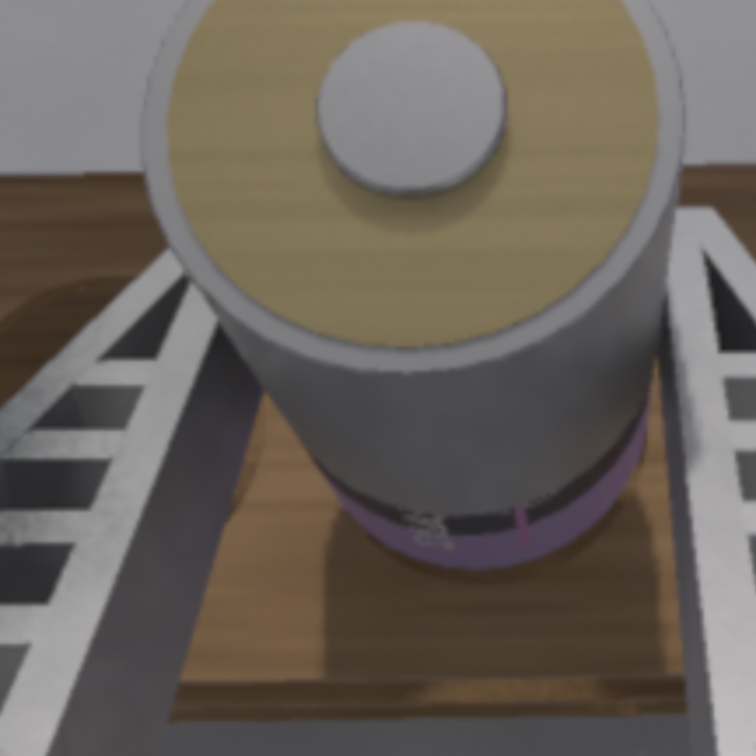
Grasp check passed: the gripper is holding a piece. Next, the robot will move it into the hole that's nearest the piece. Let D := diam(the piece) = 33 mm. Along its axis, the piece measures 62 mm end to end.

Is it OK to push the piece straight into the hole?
Yes. It's lined up and straight, so slide it straight in.
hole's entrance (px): [485, 422]
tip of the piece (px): [479, 401]
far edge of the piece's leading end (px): [443, 248]
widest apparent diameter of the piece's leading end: 339 px
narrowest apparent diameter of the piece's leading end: 321 px
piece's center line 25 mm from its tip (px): [459, 314]
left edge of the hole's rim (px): [324, 460]
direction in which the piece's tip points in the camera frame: [0.00, 0.31, 0.95]
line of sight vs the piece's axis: 17 deg
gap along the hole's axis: 8.3 mm
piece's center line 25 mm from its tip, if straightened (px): [459, 315]
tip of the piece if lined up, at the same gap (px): [479, 399]
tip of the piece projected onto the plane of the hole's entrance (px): [484, 424]
